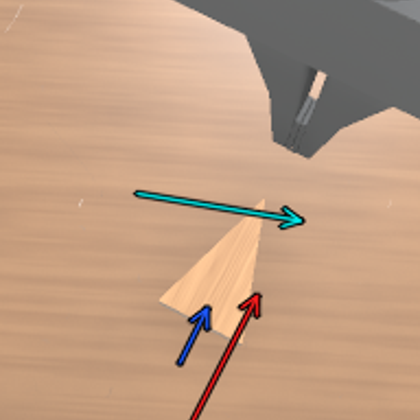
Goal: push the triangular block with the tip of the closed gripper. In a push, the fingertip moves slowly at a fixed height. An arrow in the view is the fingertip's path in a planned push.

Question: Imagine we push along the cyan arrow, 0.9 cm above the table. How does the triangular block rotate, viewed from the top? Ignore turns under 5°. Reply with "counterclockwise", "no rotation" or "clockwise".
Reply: clockwise

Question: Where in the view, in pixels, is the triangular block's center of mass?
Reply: [221, 282]

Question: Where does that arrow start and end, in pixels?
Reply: From [136, 193] to [300, 220]
